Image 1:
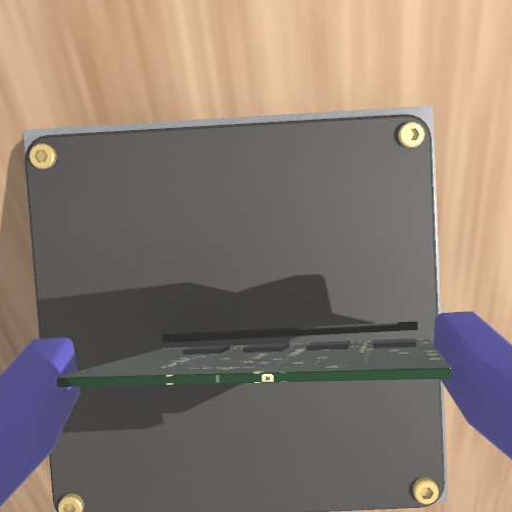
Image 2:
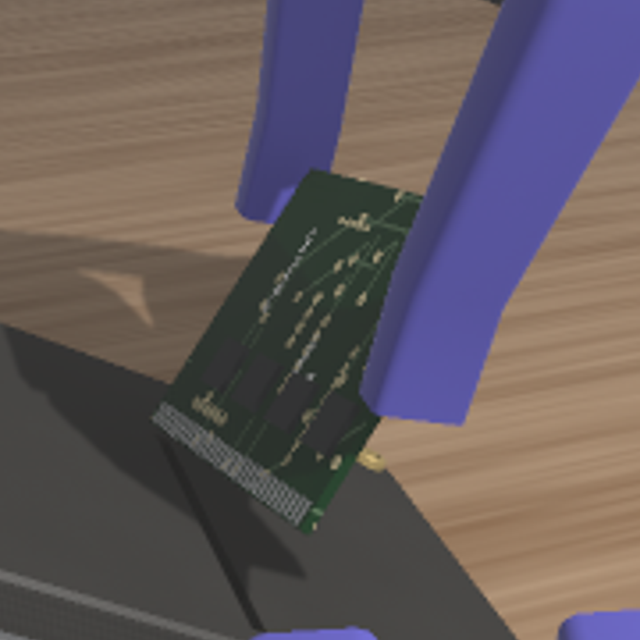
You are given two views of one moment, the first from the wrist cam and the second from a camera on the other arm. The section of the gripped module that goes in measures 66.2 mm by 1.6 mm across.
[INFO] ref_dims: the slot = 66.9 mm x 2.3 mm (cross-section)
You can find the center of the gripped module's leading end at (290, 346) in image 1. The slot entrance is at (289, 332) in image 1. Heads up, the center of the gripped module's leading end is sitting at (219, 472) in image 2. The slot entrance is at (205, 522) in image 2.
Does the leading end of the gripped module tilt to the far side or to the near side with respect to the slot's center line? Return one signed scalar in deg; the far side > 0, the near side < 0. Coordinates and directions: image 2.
-14

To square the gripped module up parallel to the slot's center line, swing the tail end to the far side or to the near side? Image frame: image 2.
Near side

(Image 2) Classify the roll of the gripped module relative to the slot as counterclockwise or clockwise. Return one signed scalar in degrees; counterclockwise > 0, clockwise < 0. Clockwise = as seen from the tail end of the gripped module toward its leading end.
1

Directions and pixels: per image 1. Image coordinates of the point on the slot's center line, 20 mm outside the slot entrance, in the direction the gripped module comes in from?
(291, 355)

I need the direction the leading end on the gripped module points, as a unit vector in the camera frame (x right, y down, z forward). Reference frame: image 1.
[0.22, 0.12, 0.97]

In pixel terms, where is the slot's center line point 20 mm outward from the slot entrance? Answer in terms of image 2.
(264, 404)

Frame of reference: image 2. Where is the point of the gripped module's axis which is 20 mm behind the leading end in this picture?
(292, 356)

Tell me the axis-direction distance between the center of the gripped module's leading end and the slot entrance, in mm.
8

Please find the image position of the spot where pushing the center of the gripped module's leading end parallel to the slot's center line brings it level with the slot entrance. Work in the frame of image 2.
(196, 519)

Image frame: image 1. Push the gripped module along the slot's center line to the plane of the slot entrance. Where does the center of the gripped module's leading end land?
(289, 337)

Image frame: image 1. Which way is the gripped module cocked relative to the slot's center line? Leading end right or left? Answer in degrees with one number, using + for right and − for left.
10

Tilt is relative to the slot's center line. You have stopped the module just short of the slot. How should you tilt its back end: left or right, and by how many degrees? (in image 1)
Right, 10°

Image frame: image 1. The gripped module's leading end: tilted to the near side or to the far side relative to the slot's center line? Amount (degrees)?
12° to the far side

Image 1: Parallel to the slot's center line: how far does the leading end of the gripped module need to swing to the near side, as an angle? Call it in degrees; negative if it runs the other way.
12
